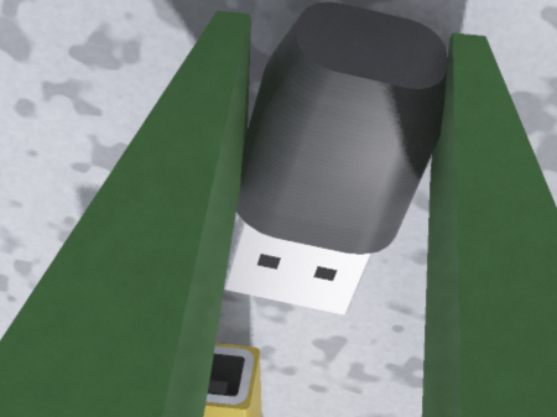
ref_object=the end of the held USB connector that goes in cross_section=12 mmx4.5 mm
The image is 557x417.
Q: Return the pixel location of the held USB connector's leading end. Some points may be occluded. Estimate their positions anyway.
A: [286, 284]

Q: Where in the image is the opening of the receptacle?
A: [179, 370]

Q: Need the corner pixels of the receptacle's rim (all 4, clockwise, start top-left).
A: [123, 344], [245, 356], [237, 397], [111, 384]

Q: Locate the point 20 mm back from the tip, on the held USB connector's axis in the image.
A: [336, 145]

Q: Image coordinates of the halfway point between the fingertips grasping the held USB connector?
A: [345, 85]

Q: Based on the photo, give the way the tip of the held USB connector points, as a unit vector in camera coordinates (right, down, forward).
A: [-0.22, 0.67, 0.71]

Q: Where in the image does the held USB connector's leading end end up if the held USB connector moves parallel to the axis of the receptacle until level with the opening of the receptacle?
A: [287, 341]

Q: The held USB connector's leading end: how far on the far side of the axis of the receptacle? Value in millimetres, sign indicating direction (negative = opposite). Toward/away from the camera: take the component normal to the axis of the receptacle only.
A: +2.6

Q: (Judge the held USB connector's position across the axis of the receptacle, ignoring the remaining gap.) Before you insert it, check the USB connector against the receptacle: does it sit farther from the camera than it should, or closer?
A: Farther

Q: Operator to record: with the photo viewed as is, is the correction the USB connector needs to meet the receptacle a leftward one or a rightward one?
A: Leftward

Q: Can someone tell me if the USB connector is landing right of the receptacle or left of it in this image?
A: It's landing right of it.

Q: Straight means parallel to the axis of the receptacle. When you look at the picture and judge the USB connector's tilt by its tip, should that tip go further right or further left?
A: The tip should go further right.

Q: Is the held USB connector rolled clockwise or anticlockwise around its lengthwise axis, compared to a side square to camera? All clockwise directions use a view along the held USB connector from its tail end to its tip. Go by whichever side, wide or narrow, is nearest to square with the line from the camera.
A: Anticlockwise

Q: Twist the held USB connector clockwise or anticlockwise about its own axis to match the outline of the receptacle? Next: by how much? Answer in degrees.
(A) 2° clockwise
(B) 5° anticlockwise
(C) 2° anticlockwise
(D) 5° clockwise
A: A

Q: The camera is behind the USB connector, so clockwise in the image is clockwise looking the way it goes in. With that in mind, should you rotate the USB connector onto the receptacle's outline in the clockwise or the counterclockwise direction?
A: Rotate it in the clockwise direction.

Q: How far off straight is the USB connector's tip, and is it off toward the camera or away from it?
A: 4°, away from the camera

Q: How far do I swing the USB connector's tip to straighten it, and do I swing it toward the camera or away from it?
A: 4°, toward the camera
